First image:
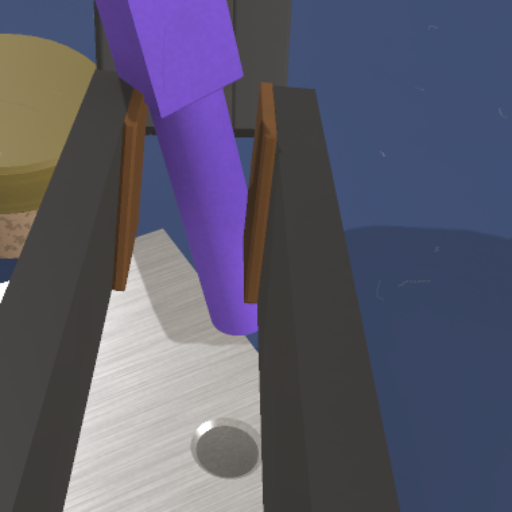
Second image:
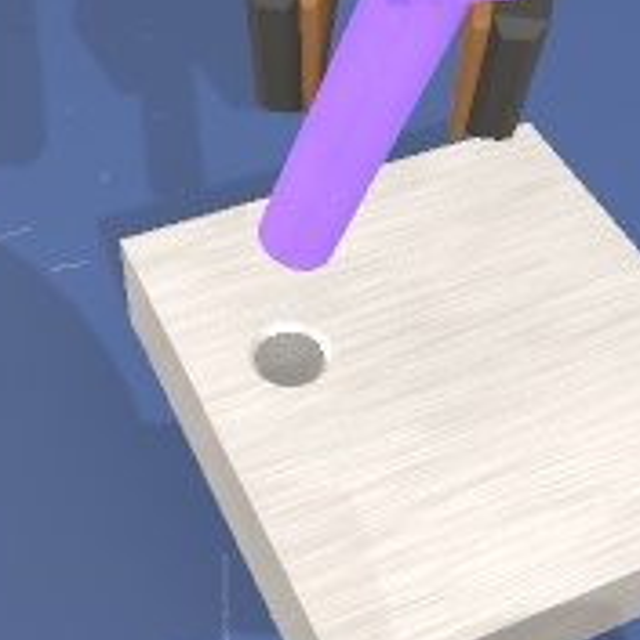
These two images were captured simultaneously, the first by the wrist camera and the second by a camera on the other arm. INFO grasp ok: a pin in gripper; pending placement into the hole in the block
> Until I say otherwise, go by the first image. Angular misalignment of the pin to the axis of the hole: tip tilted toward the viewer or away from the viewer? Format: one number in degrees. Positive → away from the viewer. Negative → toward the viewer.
0
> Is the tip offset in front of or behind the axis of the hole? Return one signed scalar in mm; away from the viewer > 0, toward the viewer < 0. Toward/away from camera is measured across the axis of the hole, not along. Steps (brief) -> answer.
The first image: tip at (244,316), hole at (227,447)
The second image: tip at (292,244), hole at (290,354)
Let g be the gap along the axis, d the offset away from the first image's camera, and s the offset to the right in the first image
s ≈ -0.4 mm
In the first image it looks 19.0 mm out along the axis: 0.59 g + 0.8 d = 19.0
In the second image it looks 13.3 mm out along the axis: 0.62 g - 0.77 d + 0.15 s = 13.3
Solving: g = 26.6 mm, d = 4.1 mm
So: 4.1
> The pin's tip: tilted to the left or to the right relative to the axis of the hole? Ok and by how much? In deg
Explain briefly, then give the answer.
Tip at (244,316)
50 mm back along its center line: (167,29)
If it were straight, that would be at (286,32)
The difference has a component of 118.6 px to the left
At about 8.4 px/mm, that's 118.6 / 8.4 = 14.1 mm
Its rear end leans asin(14.1 / 50) = 16° that way, so its tip points to the right
So: 16 degrees right
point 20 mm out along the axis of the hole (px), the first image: (239,367)
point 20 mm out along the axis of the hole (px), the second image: (295,257)
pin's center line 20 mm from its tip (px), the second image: (349,130)
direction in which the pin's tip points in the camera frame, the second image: [-0.31, 0.51, 0.80]
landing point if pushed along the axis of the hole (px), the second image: (286,376)
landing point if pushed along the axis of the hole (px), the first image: (228,427)
